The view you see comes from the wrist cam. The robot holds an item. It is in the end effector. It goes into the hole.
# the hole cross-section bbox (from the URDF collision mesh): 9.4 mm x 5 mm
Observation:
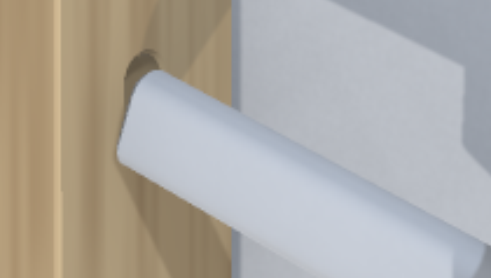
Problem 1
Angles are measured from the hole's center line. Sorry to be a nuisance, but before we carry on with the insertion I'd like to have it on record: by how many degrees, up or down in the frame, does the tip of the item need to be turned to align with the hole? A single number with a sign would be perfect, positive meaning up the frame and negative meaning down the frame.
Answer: -19°
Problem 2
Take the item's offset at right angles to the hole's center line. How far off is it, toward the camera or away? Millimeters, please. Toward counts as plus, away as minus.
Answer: +2.8 mm
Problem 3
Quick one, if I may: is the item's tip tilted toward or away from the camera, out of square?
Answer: Toward
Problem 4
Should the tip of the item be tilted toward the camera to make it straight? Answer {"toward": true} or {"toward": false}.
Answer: {"toward": false}
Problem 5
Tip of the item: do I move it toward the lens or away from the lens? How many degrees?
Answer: Away from the lens, 6°
